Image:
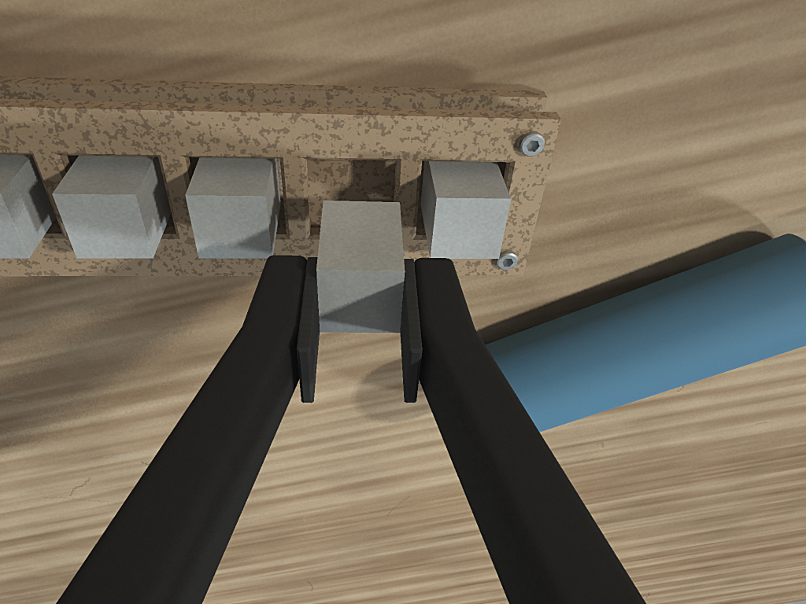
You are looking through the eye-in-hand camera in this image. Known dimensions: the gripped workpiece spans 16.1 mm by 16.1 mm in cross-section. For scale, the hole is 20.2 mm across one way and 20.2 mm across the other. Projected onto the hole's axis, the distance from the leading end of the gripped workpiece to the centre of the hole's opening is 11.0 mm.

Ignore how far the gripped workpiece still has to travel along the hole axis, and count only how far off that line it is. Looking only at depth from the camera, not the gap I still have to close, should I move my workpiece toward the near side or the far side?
Toward the near side.
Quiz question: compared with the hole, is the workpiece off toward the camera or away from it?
Away from it
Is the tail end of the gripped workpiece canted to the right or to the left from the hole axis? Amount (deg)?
left, 1.6°
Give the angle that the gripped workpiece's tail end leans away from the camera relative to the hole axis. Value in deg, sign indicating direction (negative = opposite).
+1.0
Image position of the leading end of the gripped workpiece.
[361, 232]
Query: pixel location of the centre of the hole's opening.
[351, 201]
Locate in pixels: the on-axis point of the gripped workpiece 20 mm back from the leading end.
[360, 292]
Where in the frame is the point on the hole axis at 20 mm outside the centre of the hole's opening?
[352, 252]
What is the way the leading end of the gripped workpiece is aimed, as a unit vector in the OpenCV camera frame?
[-0.04, -0.68, 0.74]
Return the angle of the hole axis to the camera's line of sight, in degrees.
31.9°
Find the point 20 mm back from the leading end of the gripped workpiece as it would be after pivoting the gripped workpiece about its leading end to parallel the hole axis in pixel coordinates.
[363, 291]
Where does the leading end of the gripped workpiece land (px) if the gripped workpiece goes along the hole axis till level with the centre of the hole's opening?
[360, 205]
